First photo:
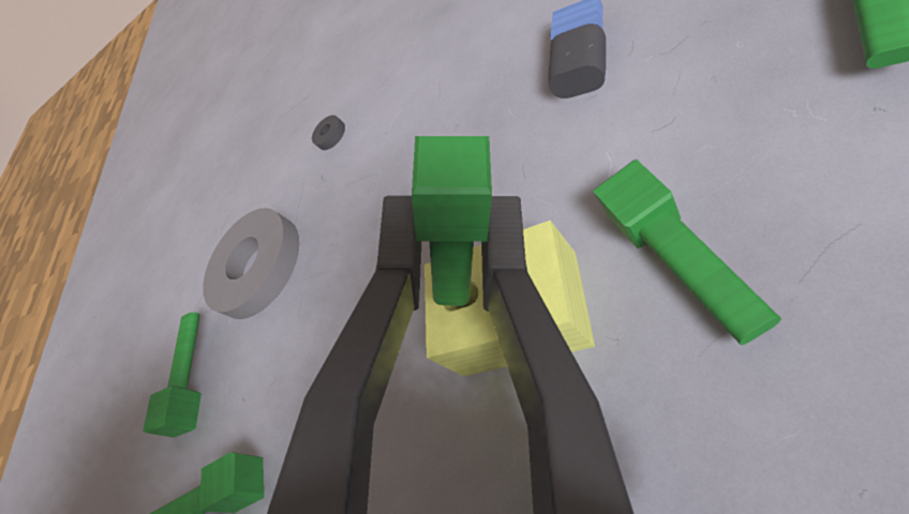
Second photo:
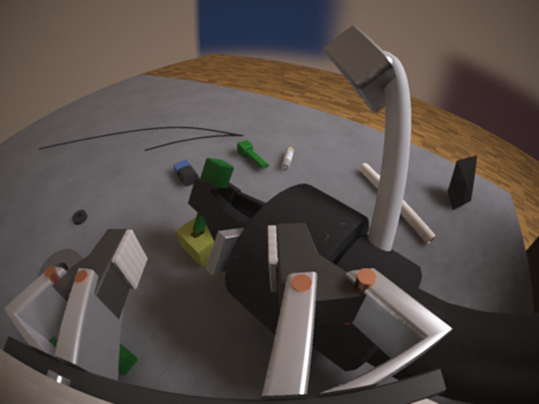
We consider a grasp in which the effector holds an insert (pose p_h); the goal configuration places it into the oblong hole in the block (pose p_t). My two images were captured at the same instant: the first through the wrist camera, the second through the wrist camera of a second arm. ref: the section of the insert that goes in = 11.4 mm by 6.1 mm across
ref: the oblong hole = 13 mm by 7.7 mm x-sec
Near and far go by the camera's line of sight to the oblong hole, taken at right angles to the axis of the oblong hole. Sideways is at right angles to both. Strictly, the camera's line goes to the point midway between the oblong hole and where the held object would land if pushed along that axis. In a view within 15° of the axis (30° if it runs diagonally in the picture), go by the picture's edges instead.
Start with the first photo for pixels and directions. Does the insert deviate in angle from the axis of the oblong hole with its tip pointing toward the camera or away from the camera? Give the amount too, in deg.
Away, 22°
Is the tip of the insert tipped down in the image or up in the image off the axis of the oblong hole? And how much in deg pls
Down, 22°
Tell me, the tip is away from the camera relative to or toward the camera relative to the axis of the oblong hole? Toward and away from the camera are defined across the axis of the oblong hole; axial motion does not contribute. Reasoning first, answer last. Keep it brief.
The first photo: tip at (451, 296), oblong hole at (459, 296)
The second photo: tip at (198, 229), oblong hole at (197, 232)
Let g be the gap along the axis, d the offset away from the first photo's camera, and s the offset downward in the first photo
s ≈ 1.5 mm
In the first photo it looks 2.0 mm out along the axis: 0.62 g + 0.79 d - 0.01 s = 2.0
In the second photo it looks 1.0 mm across the axis (right is positive): -0.94 d - 0.34 s = 1.0
Solving: g = 5.3 mm, d = -1.6 mm
Answer: Toward
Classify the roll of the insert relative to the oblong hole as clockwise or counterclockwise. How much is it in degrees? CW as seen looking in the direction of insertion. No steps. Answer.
Clockwise, 3°
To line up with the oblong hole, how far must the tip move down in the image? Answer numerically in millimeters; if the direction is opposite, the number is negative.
-1.5
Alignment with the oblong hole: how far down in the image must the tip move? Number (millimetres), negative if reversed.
-1.5
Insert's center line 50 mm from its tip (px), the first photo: (451, 192)
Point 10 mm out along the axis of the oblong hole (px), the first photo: (442, 284)
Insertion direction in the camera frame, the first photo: [0.53, 0.43, 0.73]
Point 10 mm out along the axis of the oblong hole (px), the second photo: (195, 224)
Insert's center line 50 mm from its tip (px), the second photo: (216, 174)
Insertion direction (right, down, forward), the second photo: [-0.04, 0.73, 0.68]
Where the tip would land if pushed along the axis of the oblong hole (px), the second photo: (199, 233)
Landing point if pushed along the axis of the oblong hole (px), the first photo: (460, 303)
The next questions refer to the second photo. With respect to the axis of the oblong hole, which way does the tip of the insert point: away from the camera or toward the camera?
Toward
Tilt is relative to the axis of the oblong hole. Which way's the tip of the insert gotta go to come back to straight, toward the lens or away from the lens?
Away
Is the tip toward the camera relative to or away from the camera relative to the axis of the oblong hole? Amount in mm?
Toward, 2.0 mm
